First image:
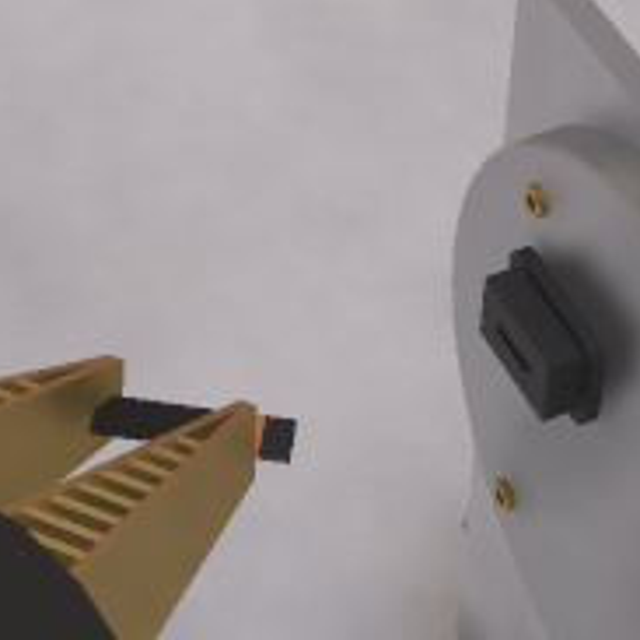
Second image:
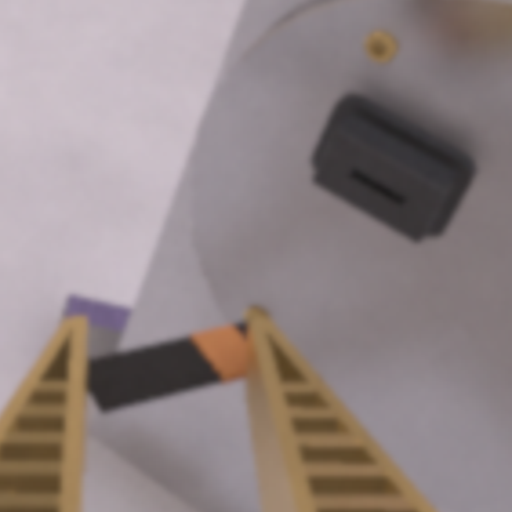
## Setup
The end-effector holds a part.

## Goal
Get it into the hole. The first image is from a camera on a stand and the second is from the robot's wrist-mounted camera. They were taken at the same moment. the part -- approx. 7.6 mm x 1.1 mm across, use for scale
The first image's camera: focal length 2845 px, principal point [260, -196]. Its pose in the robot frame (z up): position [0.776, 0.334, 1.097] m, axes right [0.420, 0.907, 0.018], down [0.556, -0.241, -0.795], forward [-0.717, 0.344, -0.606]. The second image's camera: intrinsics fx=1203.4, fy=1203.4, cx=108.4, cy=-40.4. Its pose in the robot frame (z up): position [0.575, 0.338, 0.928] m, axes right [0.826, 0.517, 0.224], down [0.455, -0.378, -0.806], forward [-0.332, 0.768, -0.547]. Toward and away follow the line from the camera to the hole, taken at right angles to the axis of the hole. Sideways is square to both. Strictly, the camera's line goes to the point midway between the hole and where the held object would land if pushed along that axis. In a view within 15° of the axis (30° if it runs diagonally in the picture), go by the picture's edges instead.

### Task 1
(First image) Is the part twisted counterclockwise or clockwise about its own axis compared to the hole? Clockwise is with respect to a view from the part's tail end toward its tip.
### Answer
counterclockwise

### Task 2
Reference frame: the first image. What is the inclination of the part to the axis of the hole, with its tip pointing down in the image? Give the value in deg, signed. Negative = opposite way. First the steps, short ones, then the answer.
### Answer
Tip at [293, 441]
20 mm back along its center line: [137, 419]
If it were straight, that would be at [147, 493]
The difference has a component of 73.9 px up in the image
At about 8.19 px/mm, that's 73.9 / 8.19 = 9.0 mm
Its tail end leans asin(9.0 / 20) = 27° that way, so its tip points down in the image
=> 27

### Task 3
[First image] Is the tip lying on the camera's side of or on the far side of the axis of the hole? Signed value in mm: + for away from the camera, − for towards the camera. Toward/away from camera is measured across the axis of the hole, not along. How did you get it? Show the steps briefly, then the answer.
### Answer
The first image: tip at [293, 441], hole at [512, 349]
The second image: tip at [275, 341], hole at [376, 188]
Let g be the gap along the axis, d the offset away from the first image's camera, and s the offset downward in the first image
s ≈ 1.7 mm
In the first image it looks 29.9 mm out along the axis: 0.93 g + 0.37 d = 29.9
In the second image it looks 0.1 mm across the axis (right is positive): -0.52 d + 0.85 s = 0.1
Solving: g = 31.1 mm, d = 2.6 mm
=> 2.6

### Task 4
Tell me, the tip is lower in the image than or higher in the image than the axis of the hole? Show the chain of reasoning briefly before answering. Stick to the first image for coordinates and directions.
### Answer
Tip at [293, 441], hole at [512, 349]
Gap along the axis ≈ 31.1 mm
Pushed straight in, it lands at [509, 365]
Its miss has a component of 13.8 px down in the image
Scale that way ≈ 7.94 px/mm
Offset = 13.8 / 7.94 = 1.7 mm
=> lower

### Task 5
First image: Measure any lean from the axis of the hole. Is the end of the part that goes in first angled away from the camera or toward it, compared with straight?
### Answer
toward

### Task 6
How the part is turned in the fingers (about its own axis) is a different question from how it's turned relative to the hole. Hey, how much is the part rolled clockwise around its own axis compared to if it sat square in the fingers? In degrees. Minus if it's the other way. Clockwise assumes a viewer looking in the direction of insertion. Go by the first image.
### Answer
17
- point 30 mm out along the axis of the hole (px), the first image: [302, 423]
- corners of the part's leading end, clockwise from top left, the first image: [297, 419], [296, 426], [289, 463], [290, 456]
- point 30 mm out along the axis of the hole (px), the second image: [289, 319]
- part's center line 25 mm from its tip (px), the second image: [91, 386]
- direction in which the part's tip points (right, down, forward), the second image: [0.88, -0.05, 0.48]
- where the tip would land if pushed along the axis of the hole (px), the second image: [366, 203]
